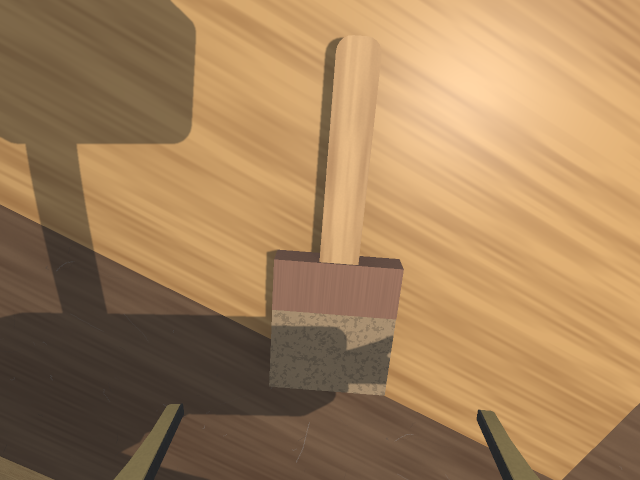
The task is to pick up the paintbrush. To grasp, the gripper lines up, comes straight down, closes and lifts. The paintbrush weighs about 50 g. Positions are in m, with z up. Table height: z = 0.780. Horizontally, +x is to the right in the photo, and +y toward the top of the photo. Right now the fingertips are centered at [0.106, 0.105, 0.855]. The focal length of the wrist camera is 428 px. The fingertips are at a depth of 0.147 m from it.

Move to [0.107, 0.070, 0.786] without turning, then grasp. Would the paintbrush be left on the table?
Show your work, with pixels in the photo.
Open fingertips: [234, 371] and [427, 375]
Their height above the table: 0.006 m
Way in: clear.
The fingers overlap it by 0.006 m from their tips.
Width at the pads: 0.059 m
Once gripped, the pads press on it head-on.
Weight: about 50 g
Center of mass: [337, 273], 0.057 m horizontally from the middle of where it's gripped
The pads can hold that.
Answer: No

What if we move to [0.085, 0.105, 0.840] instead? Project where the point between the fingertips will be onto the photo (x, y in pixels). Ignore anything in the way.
[271, 383]

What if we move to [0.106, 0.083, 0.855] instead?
[328, 460]

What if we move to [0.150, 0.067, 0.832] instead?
[433, 448]
